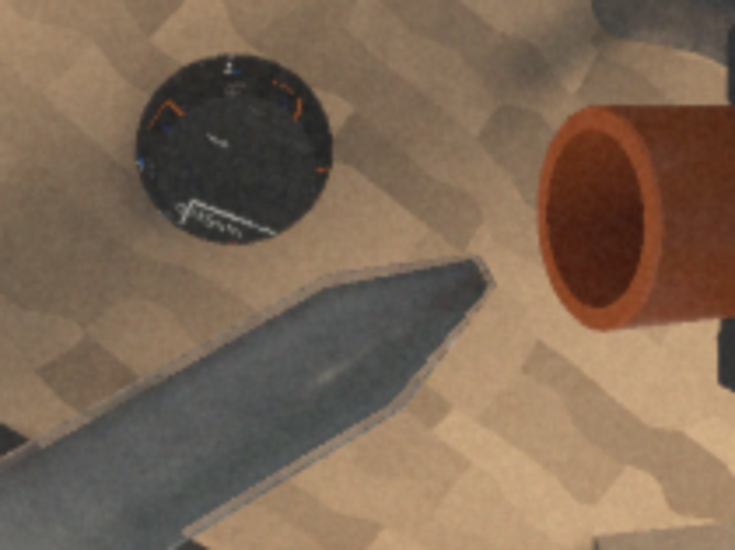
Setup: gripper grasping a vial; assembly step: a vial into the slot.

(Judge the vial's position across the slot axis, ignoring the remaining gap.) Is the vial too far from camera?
Yes
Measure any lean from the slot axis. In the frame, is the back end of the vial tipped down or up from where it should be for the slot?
down
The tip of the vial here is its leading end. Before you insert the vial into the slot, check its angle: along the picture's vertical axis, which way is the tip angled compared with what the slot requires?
Up
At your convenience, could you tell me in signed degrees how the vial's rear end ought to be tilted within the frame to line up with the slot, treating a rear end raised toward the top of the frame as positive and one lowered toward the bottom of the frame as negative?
+27°
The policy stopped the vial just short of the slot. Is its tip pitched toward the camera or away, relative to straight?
Its tip is pitched toward the camera.
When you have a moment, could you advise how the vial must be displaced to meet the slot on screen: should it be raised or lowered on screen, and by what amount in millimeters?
Raised, 4.9 mm
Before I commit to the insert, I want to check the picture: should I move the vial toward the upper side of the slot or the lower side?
Move it toward the upper side in the picture.
